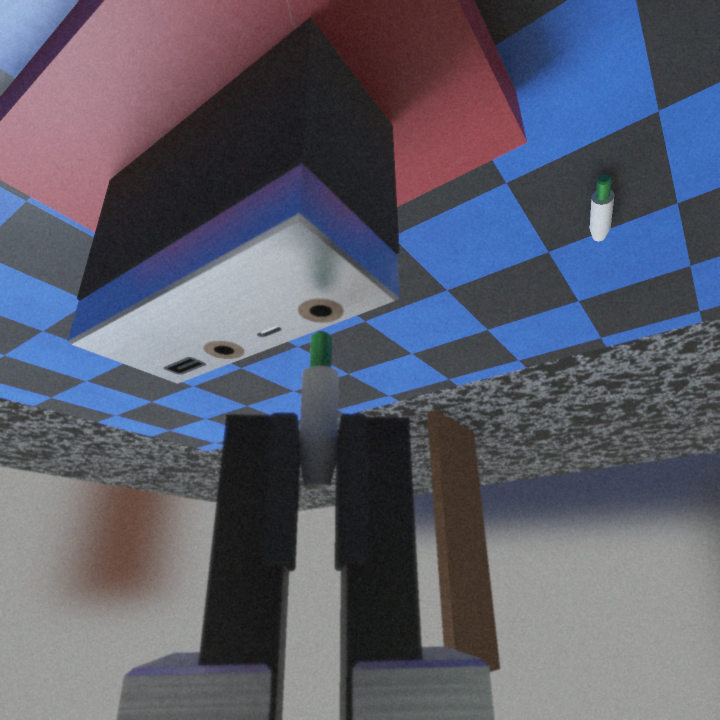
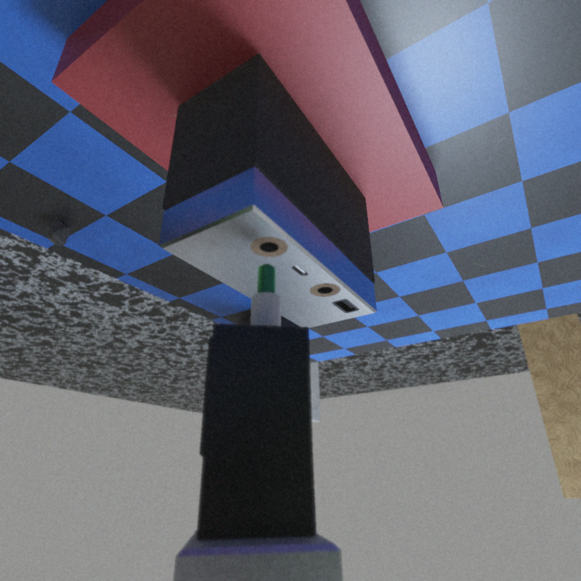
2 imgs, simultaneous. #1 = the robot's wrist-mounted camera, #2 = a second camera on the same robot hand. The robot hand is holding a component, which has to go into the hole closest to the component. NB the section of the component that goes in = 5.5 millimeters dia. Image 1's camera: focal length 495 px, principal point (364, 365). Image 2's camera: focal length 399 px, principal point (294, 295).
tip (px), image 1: (321, 334)
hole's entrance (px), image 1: (320, 311)
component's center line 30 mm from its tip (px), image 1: (318, 448)
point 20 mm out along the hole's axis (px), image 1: (319, 380)
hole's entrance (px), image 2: (269, 247)
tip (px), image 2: (266, 266)
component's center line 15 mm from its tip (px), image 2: (266, 310)
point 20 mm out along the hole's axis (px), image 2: (268, 303)
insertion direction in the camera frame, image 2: [-0.01, -0.90, 0.43]
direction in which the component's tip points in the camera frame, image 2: [-0.01, -0.90, 0.43]
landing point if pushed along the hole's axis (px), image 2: (267, 246)
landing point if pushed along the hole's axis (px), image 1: (322, 309)
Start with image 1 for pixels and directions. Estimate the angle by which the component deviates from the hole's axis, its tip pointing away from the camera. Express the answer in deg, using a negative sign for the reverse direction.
0
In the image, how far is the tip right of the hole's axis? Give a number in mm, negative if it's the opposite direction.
0
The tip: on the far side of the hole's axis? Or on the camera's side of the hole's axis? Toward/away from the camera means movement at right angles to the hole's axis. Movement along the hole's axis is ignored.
camera's side
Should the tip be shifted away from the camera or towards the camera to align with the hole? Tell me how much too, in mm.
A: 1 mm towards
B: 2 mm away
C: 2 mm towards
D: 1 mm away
D
